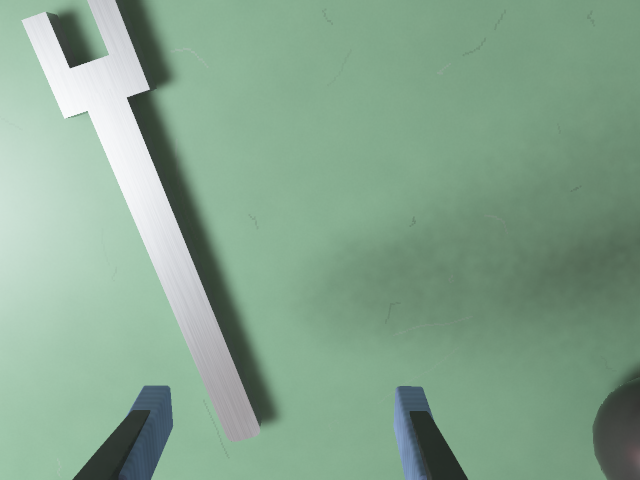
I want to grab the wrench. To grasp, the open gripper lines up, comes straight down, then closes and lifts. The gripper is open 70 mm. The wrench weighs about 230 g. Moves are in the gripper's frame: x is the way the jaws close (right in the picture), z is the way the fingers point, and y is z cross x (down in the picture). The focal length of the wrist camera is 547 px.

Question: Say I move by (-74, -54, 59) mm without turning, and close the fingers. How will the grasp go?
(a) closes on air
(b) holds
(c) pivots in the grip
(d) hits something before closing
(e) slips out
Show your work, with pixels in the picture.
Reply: Open fingertips: (12, 200) and (191, 201)
Their height above the table: 5 mm
Way in: clear.
The fingers overlap it by 4 mm from their tips.
Width at the pads: 21 mm
Once gripped, the pads press on it head-on.
Weight: about 230 g
Center of mass: (160, 223), 9 mm horizontally from the middle of where it's gripped
The pads can hold that.
Answer: b

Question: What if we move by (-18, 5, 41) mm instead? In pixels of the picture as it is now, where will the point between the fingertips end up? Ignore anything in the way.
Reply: (243, 358)

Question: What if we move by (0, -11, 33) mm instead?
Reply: (288, 330)
